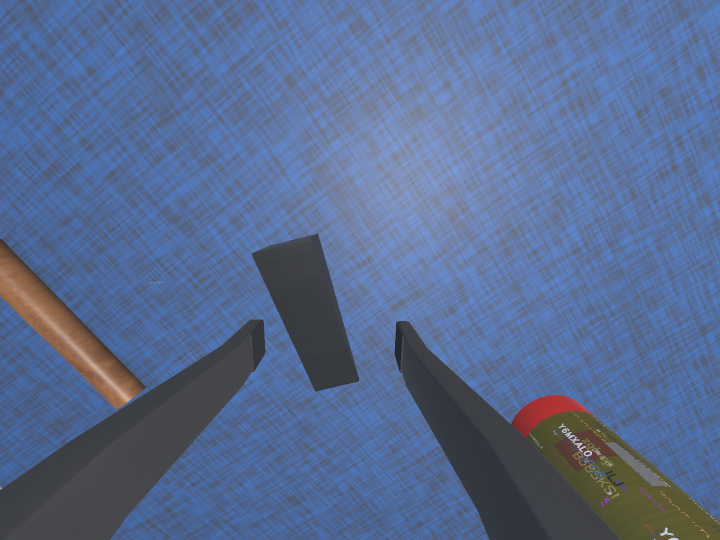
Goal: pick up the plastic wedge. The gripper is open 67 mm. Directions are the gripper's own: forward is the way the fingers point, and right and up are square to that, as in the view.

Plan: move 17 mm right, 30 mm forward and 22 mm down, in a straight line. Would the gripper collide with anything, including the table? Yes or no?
Yes

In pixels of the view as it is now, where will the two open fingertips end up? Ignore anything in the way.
(308, 346) and (412, 347)
